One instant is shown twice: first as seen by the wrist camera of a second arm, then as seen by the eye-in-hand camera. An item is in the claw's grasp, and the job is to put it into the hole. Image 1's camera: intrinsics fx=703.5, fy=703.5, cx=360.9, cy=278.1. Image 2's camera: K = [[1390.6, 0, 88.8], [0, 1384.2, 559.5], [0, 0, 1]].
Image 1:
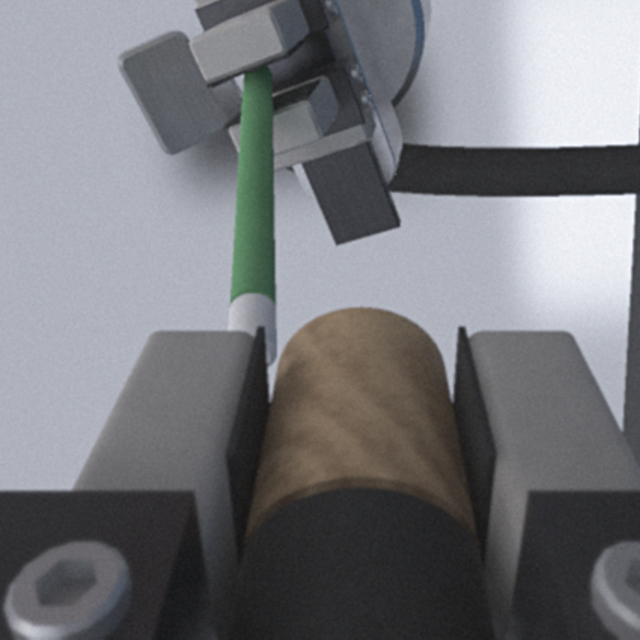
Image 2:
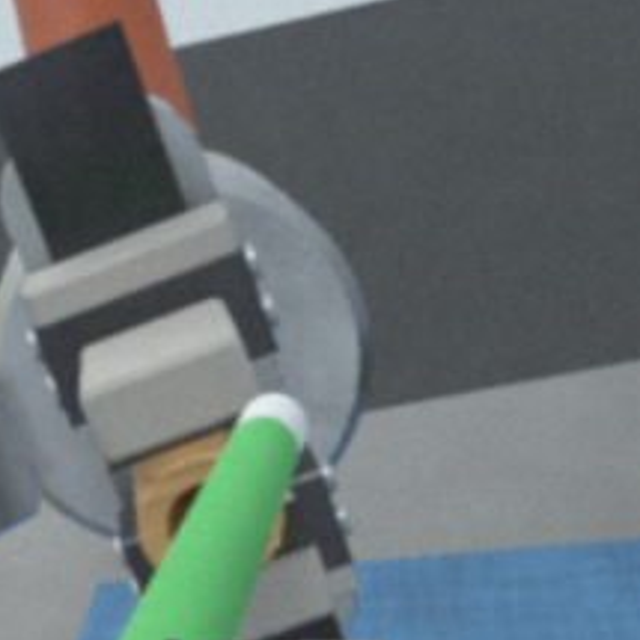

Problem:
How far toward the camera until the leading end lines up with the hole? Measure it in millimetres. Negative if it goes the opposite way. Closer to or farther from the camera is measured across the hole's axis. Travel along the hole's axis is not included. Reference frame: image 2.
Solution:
-17
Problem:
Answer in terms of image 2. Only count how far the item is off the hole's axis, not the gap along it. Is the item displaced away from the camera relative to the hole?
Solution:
No
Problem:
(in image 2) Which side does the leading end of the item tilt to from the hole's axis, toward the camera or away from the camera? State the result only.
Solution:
away
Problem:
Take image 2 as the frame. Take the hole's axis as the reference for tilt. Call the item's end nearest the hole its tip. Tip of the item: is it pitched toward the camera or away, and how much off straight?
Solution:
Away, 6°
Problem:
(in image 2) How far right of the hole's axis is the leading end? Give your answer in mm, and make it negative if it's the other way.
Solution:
11
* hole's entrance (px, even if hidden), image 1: [361, 378]
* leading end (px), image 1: [252, 359]
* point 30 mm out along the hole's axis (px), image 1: [361, 262]
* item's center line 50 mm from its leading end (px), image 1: [255, 183]
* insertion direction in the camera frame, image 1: [0.00, 0.46, -0.89]
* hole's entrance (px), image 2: [211, 523]
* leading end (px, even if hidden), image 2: [274, 424]
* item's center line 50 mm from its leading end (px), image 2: [210, 570]
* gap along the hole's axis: 21 mm
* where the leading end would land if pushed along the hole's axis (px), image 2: [254, 380]
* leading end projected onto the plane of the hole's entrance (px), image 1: [228, 457]
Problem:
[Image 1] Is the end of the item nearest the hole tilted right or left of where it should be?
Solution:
right
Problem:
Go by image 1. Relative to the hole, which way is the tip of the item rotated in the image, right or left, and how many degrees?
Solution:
Right, 8 degrees
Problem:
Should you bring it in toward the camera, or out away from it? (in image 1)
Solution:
In toward the camera
